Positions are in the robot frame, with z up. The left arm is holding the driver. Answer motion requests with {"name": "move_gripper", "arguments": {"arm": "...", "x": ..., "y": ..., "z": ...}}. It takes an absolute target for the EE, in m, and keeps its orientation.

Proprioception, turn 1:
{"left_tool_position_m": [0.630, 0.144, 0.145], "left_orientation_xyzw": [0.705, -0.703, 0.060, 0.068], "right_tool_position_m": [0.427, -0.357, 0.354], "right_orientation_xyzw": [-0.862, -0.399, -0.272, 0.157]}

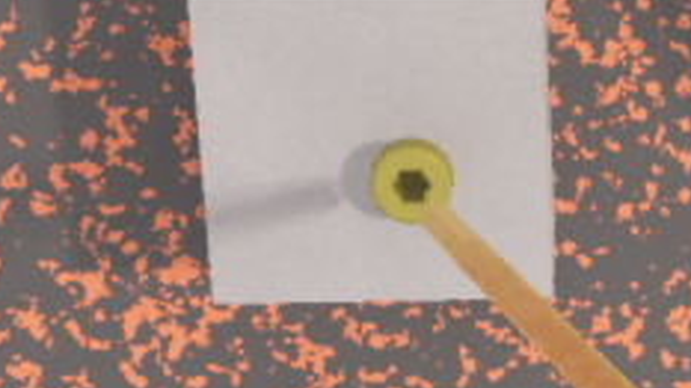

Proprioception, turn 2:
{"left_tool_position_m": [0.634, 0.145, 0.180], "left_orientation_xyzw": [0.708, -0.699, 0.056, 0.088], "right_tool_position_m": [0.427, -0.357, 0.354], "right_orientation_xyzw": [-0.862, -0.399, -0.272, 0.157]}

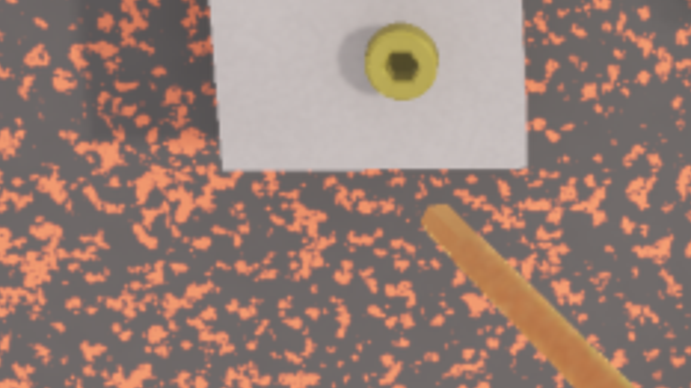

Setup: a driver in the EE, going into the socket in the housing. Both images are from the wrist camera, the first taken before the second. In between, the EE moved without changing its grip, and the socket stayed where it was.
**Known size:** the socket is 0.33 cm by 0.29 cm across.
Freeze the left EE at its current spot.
{"name": "move_gripper", "arguments": {"arm": "left", "x": 0.634, "y": 0.145, "z": 0.180}}

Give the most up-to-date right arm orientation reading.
[-0.862, -0.399, -0.272, 0.157]
